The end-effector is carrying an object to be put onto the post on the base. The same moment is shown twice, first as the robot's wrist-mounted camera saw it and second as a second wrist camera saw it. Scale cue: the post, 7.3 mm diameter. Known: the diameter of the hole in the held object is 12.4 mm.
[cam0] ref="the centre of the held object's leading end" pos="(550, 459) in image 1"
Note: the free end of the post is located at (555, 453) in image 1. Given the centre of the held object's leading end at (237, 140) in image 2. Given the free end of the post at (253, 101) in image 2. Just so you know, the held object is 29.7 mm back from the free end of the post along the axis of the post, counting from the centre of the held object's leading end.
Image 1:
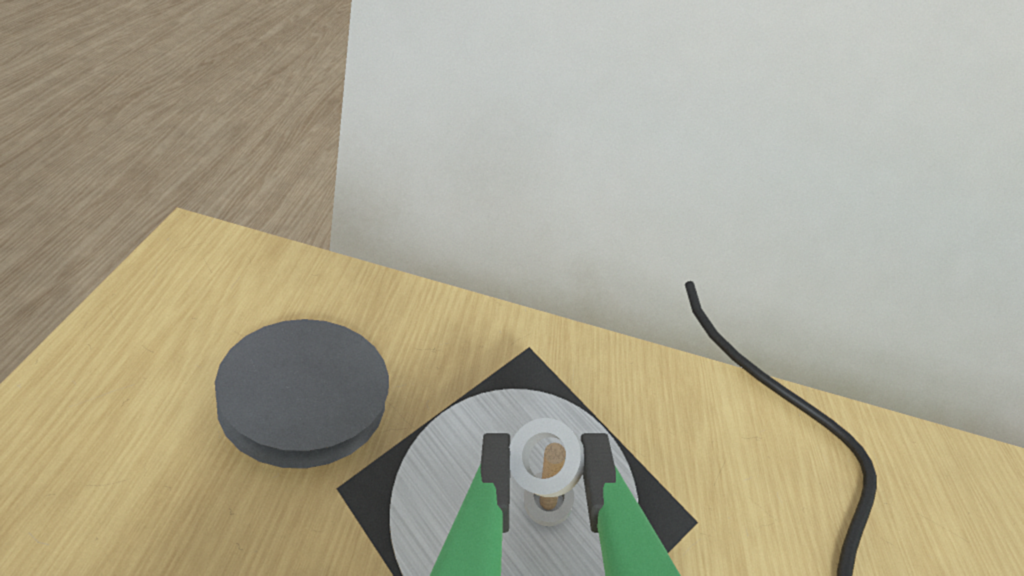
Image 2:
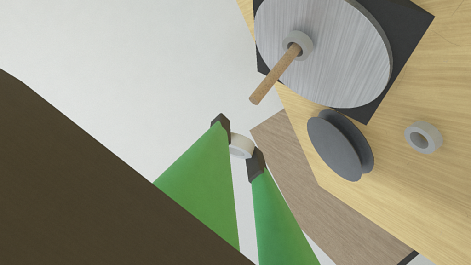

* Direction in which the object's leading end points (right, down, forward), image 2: [0.29, -0.89, 0.35]
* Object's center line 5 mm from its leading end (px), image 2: (234, 148)
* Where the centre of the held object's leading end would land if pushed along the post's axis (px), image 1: (546, 490)
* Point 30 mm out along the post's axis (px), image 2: (224, 136)
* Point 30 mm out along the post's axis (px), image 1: (560, 417)
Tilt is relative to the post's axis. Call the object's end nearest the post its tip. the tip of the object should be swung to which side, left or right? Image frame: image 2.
right
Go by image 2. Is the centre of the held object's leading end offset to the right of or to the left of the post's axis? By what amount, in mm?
Right, 7.0 mm
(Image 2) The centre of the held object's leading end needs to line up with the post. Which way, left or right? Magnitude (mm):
Left, 7.0 mm
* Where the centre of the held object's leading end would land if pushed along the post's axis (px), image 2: (267, 102)
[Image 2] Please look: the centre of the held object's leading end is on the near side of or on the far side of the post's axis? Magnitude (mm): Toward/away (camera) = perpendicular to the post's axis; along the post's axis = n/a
Near side, 10.8 mm
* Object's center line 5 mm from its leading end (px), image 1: (545, 456)
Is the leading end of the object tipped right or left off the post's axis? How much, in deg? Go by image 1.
Right, 15°
